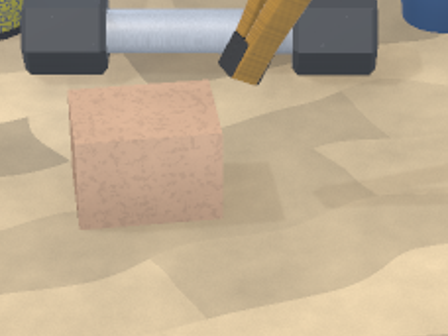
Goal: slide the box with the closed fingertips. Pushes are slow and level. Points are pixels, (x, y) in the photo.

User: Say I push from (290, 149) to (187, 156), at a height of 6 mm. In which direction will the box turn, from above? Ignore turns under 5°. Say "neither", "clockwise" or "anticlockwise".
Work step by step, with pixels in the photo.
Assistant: In the photo, it goes mostly left.
The center of mass is at (144, 154). Projected to the push's height, it's at (146, 185).
The push's line passes above the center of mass.
Pushing left, above the center of mass, turns it counterclockwise.
Answer: anticlockwise
